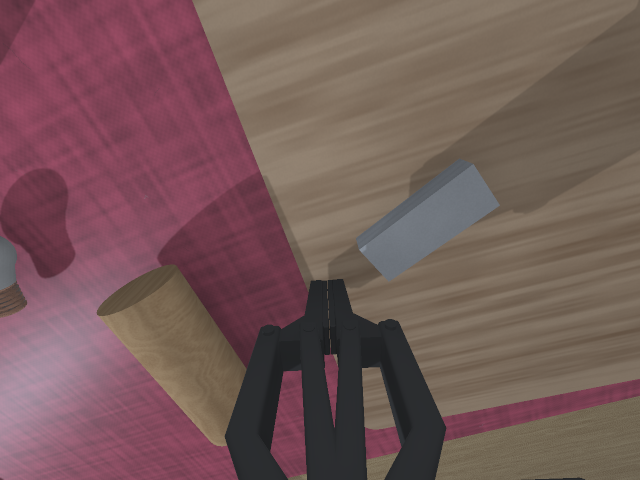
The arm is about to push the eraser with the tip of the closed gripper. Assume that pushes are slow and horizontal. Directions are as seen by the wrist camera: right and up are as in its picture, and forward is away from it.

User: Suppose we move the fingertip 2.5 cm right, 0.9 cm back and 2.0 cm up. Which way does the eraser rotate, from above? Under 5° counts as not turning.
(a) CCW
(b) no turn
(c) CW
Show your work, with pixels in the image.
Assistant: The push goes from (327, 292) to (381, 252).
In the image, it goes mostly right.
The center of mass is at (422, 223).
The push's line passes through the center of mass.
Pushing right, through the center of mass, slides it with almost no turn.
Answer: b
